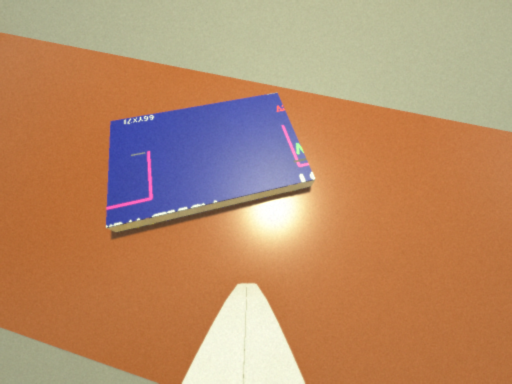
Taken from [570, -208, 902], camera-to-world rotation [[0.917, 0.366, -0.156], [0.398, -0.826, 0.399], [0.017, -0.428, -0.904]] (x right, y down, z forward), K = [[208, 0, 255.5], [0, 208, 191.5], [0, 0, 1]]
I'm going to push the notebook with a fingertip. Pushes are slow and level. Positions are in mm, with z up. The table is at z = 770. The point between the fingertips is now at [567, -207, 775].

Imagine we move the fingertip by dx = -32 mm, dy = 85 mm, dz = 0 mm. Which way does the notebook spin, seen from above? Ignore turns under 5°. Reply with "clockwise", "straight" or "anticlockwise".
anticlockwise
